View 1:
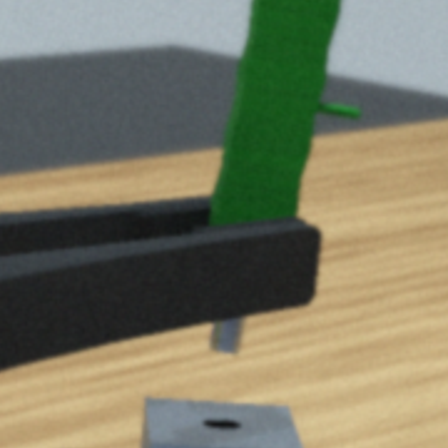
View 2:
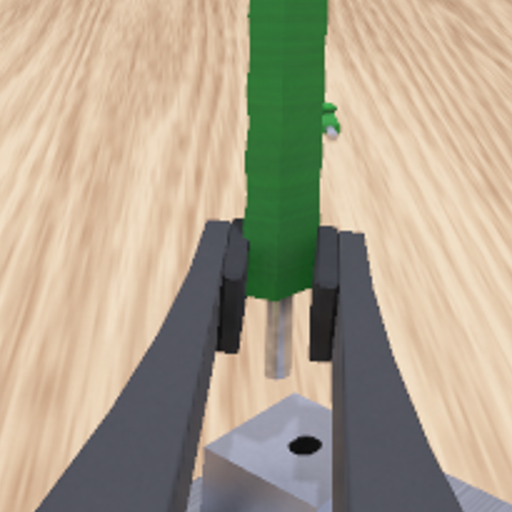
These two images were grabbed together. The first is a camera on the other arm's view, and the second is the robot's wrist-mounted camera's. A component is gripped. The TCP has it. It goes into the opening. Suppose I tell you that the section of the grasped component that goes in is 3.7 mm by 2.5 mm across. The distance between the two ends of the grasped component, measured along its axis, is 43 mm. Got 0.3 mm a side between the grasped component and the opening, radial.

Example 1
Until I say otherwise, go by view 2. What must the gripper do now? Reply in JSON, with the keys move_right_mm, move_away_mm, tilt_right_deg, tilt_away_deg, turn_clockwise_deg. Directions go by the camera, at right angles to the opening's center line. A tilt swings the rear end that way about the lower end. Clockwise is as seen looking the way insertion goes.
{"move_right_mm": 3.9, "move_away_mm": -2.6, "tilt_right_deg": 4, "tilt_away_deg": -11, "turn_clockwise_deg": 6}

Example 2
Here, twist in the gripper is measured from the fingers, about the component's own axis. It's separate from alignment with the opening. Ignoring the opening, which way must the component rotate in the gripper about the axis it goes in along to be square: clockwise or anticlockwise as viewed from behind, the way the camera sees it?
anticlockwise

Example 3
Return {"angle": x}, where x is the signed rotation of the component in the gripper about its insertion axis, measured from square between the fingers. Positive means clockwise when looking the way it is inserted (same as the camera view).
{"angle": 30}
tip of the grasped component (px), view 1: (223, 351)
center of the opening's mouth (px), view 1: (221, 424)
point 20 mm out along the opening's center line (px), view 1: (238, 256)
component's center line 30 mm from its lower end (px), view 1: (277, 94)
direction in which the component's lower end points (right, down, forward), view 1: [-0.17, 0.97, 0.18]
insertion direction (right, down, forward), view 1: [-0.03, 0.95, 0.32]
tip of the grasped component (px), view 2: (277, 374)
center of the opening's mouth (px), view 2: (305, 445)
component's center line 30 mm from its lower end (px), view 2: (286, 108)
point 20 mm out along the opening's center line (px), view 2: (322, 287)
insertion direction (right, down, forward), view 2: [-0.05, 0.90, 0.43]
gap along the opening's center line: 7 mm
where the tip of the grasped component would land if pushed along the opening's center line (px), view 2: (272, 429)
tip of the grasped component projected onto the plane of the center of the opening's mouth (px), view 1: (217, 410)
